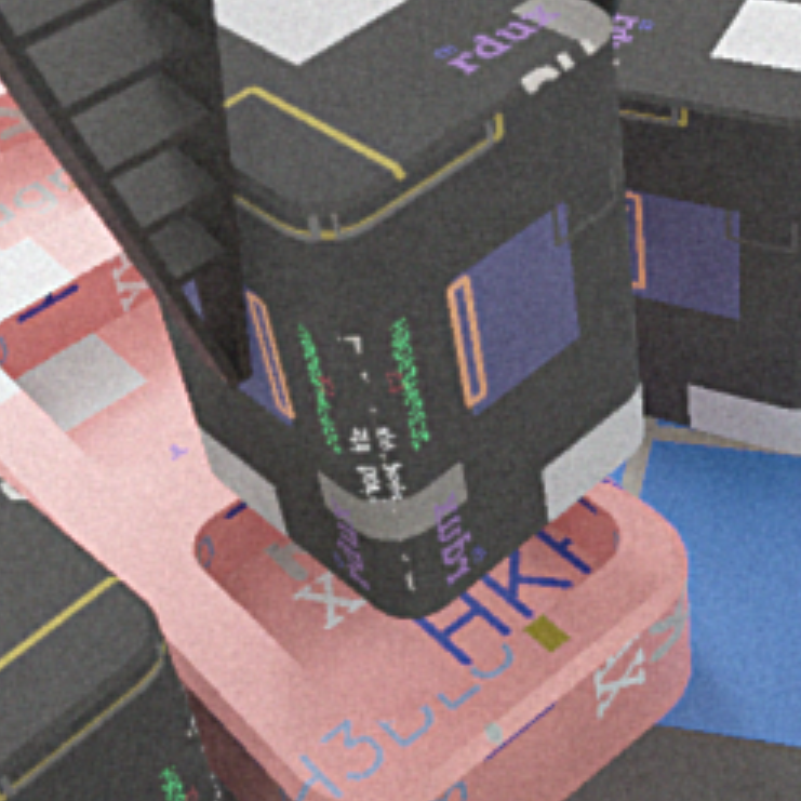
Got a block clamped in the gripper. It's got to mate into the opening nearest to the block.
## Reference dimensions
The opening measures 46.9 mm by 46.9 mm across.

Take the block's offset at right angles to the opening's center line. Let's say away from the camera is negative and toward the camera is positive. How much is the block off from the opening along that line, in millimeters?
-3.3 mm

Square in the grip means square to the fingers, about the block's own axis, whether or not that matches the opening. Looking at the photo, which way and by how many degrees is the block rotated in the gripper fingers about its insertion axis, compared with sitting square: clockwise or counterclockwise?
counterclockwise, 2.5°

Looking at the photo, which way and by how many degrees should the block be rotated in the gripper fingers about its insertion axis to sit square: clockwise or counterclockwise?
clockwise, 2.5°

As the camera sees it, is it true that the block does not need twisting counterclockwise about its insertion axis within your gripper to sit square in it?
Yes

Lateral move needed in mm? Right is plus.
-5.1 mm

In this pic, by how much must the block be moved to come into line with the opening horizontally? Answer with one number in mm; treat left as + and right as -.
+5.1 mm

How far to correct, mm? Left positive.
5.1 mm

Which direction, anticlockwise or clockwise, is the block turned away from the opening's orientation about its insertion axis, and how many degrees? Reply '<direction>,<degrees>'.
anticlockwise,2.5
